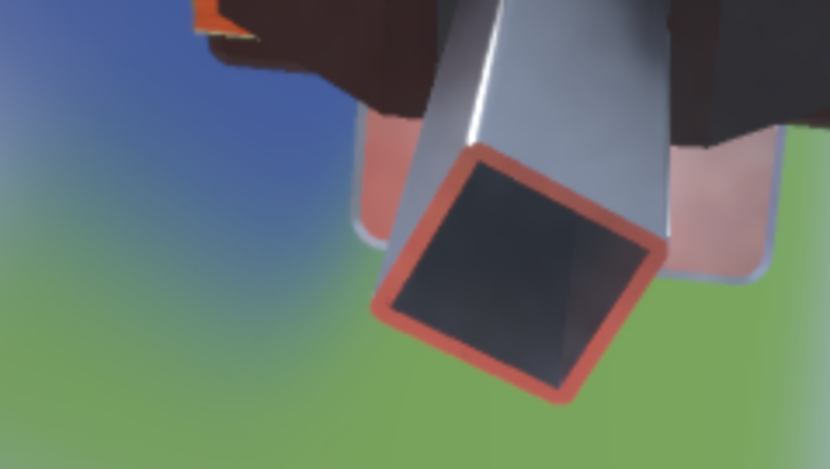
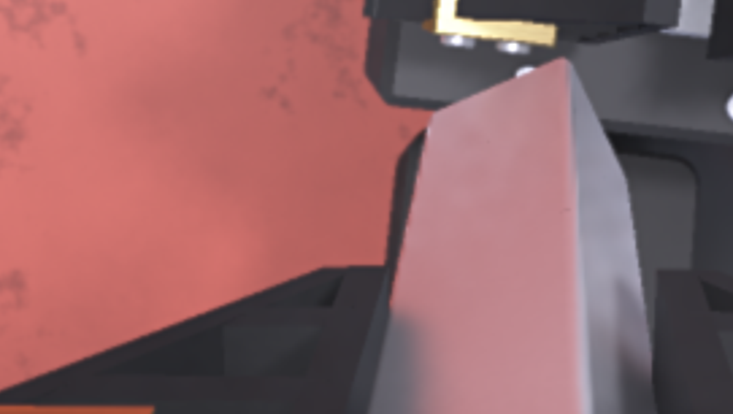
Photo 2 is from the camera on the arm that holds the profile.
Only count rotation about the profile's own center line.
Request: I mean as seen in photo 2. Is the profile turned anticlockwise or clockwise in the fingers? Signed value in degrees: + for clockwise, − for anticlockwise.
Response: -25

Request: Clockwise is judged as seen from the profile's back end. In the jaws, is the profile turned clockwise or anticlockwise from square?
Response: Anticlockwise
